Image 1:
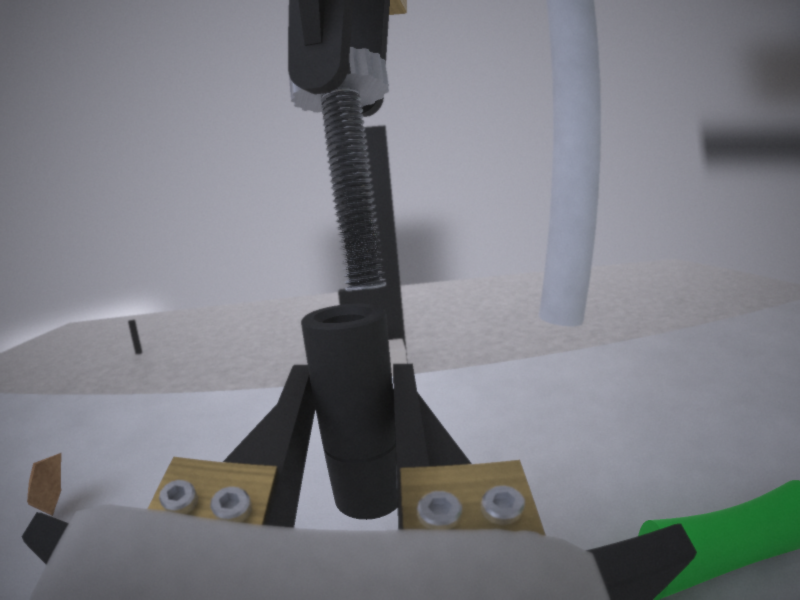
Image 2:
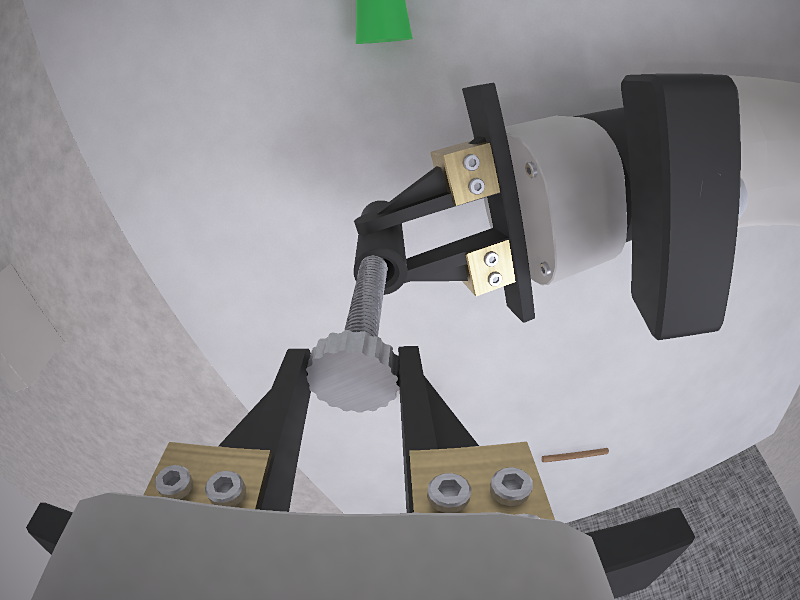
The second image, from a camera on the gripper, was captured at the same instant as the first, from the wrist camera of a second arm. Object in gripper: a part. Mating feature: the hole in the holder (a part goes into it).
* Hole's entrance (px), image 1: (343,314)
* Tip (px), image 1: (366,287)
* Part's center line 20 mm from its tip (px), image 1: (351,182)
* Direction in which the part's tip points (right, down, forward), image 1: [0.14, 0.98, 0.12]
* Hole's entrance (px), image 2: (380,272)
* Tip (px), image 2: (373,266)
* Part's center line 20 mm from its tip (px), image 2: (365,310)
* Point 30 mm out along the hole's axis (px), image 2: (380,333)
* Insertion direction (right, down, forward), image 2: [-0.03, -0.53, 0.85]
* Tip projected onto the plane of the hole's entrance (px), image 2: (374,259)
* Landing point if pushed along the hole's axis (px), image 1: (368,311)

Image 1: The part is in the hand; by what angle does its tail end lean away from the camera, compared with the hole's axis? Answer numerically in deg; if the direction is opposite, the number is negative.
6

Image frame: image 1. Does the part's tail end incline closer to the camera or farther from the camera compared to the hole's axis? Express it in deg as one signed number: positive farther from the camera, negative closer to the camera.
6

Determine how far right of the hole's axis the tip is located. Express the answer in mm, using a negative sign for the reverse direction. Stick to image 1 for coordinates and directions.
4.9

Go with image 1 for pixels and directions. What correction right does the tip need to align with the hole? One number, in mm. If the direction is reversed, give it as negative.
-4.9

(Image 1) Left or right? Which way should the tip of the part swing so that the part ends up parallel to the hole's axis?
Left

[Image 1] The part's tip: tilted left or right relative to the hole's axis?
Right
